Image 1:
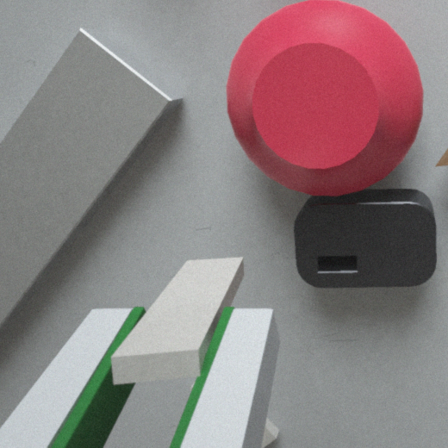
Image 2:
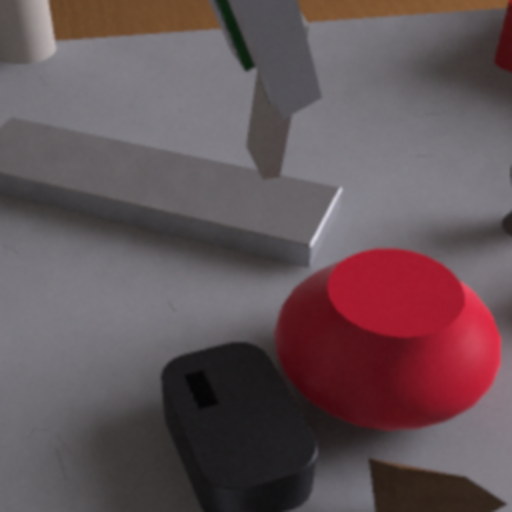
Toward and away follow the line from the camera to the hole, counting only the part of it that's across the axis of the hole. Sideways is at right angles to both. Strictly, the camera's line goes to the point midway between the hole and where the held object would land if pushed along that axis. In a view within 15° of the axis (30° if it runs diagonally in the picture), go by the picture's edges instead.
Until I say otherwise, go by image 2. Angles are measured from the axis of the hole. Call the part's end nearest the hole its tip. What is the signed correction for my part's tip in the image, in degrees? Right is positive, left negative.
6.0°
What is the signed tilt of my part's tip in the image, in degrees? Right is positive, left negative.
-6.0°
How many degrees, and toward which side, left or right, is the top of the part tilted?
6.0 degrees, right
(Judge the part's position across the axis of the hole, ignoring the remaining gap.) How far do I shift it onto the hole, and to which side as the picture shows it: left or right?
16 mm to the left
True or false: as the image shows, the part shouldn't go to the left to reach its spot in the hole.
False
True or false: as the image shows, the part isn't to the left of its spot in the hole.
True
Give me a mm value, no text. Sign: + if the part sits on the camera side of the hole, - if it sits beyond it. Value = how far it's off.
-27
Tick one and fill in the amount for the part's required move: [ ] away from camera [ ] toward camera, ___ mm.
Toward camera, 27 mm
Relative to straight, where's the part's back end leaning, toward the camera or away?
It's leaning toward the camera.
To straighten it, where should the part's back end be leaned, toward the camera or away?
It should be leaned away from the camera.
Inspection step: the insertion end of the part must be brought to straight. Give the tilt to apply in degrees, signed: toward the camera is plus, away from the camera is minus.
7.5°
